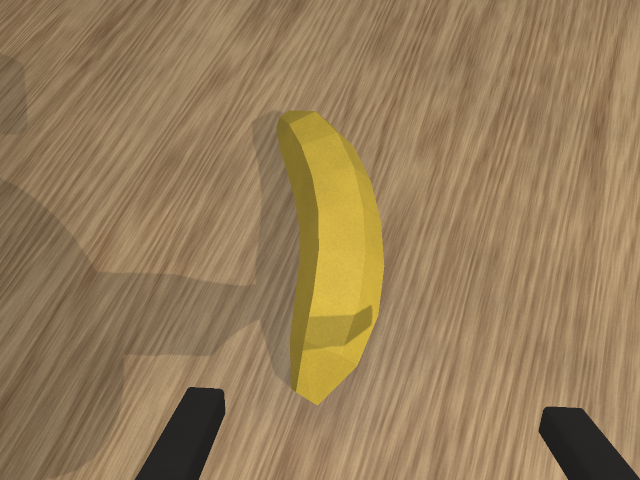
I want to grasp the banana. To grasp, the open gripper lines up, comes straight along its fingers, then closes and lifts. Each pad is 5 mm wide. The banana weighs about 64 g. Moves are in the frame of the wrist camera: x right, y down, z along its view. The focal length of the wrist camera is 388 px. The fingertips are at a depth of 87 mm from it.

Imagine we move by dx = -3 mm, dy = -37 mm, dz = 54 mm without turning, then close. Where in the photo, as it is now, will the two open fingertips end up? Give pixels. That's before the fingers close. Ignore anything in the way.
[253, 239] and [446, 246]

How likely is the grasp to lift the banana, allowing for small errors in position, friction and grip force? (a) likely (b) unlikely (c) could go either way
c
